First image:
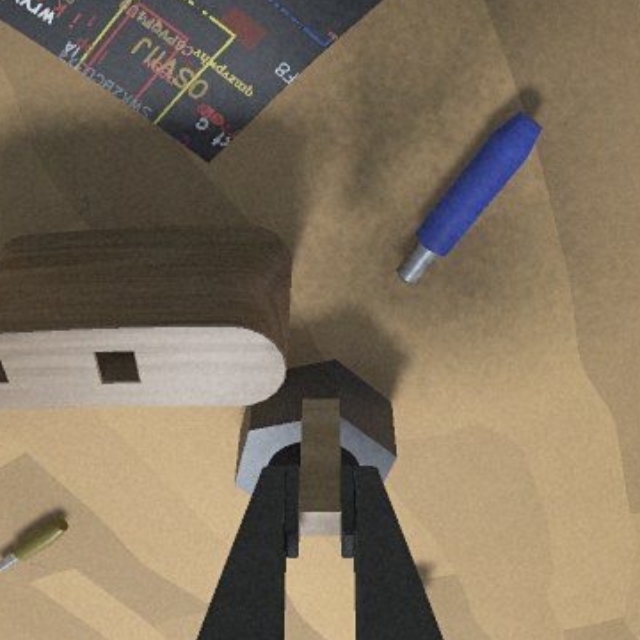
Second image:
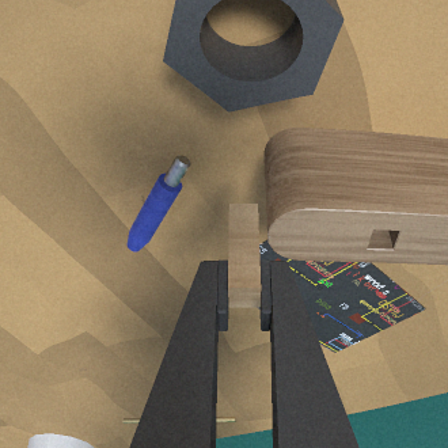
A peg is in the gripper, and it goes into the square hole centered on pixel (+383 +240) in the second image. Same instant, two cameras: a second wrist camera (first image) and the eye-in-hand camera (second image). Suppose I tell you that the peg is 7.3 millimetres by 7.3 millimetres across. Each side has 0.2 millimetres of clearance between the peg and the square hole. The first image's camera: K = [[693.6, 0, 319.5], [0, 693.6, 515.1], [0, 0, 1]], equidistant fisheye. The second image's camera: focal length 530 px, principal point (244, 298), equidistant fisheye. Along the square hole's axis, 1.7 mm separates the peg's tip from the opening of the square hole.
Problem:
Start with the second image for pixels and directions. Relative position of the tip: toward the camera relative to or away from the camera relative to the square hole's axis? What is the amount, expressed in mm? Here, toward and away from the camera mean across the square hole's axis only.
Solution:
Toward, 18.8 mm
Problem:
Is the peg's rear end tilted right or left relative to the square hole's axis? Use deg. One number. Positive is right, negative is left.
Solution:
1
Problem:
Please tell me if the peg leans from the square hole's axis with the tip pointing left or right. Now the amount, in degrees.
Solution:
Left, 1°
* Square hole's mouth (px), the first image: (117, 367)
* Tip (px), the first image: (321, 412)
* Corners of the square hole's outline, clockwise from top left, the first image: (94, 353), (133, 352), (139, 381), (102, 382)
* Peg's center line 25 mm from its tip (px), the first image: (319, 513)
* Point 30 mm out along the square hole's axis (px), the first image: (83, 487)
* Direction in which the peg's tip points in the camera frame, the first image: [0.01, -0.81, 0.58]
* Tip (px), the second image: (243, 213)
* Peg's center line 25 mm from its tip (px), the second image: (244, 290)
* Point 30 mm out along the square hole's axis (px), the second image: (402, 329)
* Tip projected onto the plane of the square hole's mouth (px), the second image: (243, 209)
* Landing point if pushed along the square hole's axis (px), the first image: (321, 406)
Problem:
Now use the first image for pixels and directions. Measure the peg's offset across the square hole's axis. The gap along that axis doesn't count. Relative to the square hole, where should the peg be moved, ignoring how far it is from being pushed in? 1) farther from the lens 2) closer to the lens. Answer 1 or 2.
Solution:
2
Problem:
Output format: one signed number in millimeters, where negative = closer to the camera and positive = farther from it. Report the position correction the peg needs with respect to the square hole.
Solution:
-3.0
